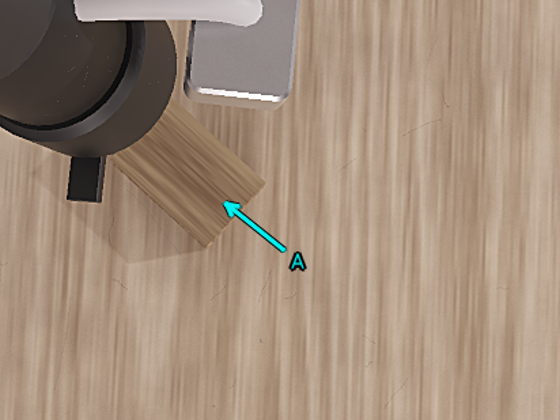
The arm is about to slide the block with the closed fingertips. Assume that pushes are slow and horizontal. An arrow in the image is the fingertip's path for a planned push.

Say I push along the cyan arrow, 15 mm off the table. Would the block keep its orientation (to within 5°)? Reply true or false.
true

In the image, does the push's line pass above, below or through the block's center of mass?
Through it

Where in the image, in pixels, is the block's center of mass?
(188, 173)
